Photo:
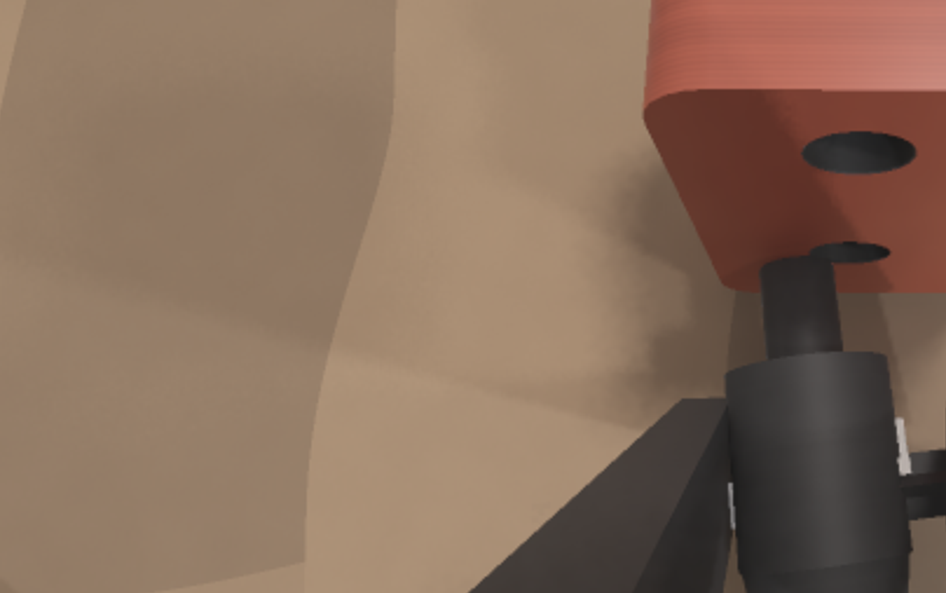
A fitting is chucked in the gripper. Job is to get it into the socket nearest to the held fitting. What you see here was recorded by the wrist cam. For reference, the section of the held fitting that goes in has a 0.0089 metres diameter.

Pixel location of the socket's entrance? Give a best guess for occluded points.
x=849, y=253

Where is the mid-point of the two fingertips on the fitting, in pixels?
x=840, y=454

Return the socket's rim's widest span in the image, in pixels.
79 px

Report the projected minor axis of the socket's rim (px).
21 px

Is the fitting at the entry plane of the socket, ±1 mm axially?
yes

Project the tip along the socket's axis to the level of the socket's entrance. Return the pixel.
x=795, y=260

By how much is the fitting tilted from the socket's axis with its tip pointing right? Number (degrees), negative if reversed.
-7

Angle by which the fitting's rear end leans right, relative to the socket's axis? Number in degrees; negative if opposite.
7

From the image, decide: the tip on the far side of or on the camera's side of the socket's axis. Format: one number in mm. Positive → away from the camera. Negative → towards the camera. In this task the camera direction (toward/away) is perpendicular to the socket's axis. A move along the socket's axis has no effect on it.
3.5

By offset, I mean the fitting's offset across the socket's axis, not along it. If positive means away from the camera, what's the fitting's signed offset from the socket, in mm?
+3.5 mm
